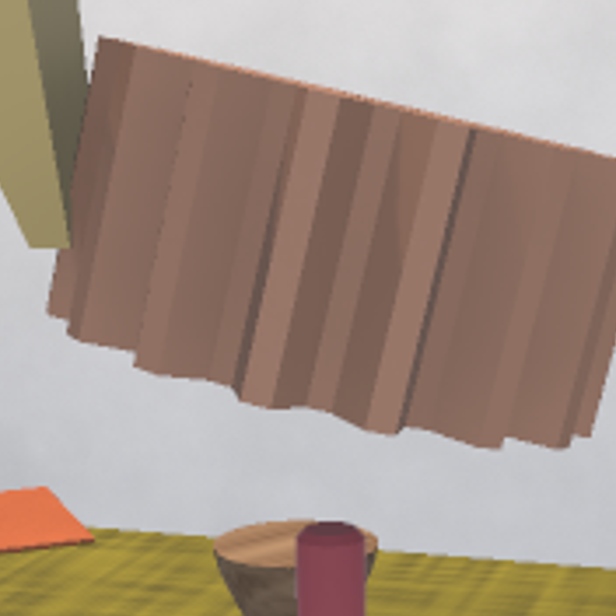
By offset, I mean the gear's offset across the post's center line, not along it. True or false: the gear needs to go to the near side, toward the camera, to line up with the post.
False

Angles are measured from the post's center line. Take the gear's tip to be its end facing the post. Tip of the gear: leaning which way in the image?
Left

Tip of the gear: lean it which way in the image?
Right
